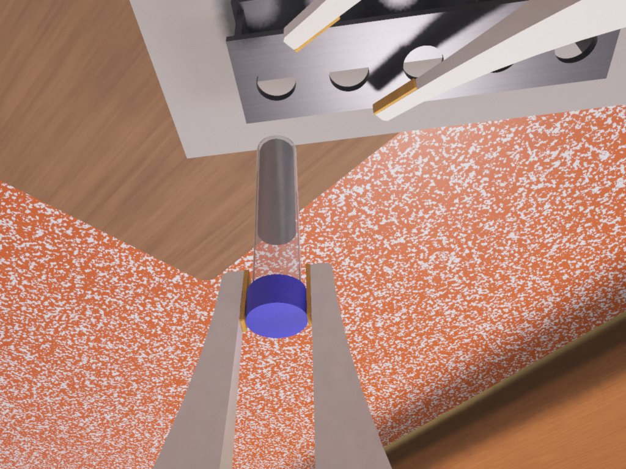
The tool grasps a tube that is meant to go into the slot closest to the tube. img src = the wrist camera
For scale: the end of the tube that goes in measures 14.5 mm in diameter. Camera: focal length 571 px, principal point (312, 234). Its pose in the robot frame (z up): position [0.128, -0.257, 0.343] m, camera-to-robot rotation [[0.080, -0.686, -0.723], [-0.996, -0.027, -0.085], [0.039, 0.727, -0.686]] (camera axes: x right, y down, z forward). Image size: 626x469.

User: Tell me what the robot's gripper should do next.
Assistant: It's lined up and straight, so slide it straight in.
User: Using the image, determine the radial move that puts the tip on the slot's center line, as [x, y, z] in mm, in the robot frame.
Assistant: [0.0, 0.4, 0.0]
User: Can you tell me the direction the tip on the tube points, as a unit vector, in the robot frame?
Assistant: [0.00, 0.01, -1.00]
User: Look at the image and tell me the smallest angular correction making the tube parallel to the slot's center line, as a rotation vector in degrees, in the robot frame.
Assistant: [0, 0, 0]
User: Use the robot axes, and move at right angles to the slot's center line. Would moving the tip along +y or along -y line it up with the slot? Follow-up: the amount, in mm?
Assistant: +y, 0.4 mm
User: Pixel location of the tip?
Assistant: (276, 149)
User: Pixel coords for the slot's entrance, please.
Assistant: (276, 83)
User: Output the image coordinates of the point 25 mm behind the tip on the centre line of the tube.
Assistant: (276, 195)
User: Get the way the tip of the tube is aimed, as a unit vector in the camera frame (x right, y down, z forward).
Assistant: [-0.04, -0.73, 0.68]
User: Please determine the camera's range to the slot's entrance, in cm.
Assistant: 25.0 cm
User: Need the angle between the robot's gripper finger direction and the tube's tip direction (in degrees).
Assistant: 9°
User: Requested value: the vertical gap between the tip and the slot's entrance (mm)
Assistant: 44.4 mm
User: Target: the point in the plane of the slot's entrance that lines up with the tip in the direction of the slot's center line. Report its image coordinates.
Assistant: (277, 83)
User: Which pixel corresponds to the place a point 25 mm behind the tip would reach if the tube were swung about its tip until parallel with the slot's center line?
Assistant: (276, 195)
